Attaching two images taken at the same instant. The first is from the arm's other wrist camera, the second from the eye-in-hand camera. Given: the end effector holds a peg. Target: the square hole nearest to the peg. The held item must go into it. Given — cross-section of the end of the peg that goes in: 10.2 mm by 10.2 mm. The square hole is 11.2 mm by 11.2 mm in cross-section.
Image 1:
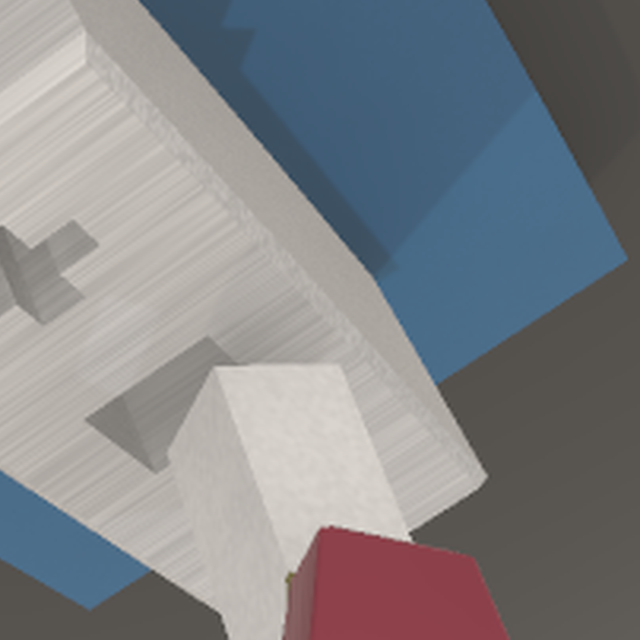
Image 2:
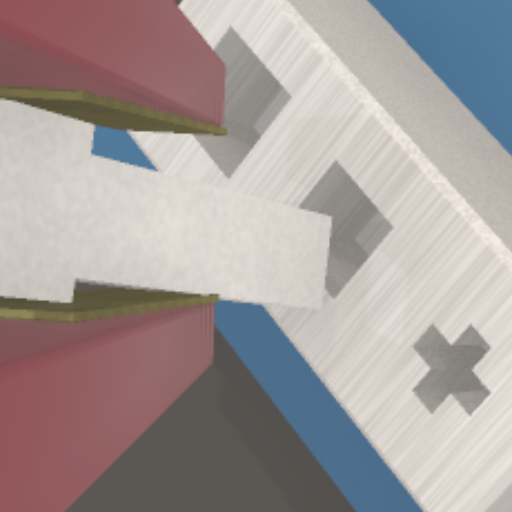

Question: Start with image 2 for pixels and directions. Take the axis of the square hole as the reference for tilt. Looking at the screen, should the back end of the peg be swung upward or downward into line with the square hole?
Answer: downward

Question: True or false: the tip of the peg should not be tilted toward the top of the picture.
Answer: False

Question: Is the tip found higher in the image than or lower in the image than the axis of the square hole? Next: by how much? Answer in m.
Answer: Lower, 0.0039 m

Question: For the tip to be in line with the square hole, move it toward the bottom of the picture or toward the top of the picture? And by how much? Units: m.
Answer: Up, 0.0039 m

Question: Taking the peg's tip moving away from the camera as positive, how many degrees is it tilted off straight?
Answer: 3°

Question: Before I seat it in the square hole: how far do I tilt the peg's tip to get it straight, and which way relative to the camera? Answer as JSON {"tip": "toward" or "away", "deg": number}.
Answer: {"tip": "toward", "deg": 3}

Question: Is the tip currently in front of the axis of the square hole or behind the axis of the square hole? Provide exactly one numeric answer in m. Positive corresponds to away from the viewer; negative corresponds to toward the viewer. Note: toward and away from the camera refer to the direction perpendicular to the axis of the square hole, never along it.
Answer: 0.0030

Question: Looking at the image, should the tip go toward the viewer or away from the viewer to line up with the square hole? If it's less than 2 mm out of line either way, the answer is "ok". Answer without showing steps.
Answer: Toward

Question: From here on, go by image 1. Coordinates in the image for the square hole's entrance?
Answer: (180, 408)

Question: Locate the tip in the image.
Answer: (252, 409)

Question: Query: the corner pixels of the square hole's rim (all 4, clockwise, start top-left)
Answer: (83, 419), (207, 335), (273, 397), (156, 474)

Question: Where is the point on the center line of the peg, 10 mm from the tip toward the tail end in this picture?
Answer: (294, 522)

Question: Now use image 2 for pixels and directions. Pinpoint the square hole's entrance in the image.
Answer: (334, 229)

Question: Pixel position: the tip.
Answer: (287, 260)

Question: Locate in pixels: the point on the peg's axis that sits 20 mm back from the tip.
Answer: (161, 236)

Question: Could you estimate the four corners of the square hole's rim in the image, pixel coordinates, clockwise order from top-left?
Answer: (335, 159), (393, 227), (333, 299), (278, 230)

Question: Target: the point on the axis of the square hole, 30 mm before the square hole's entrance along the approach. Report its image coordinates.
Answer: (127, 205)

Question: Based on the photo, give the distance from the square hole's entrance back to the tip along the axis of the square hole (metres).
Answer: 0.0038 m

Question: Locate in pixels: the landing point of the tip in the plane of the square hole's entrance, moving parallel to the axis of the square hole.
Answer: (309, 261)

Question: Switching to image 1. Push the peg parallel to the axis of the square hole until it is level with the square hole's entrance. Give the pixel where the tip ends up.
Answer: (233, 371)

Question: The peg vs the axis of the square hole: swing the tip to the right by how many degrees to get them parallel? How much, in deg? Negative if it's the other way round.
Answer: -5
